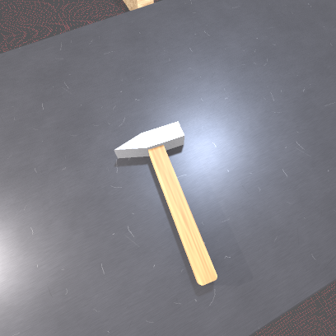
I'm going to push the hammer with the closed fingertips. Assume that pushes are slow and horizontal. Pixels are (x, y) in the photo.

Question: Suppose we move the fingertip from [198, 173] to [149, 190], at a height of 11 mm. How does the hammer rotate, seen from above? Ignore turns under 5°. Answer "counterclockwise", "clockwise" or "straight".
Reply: clockwise
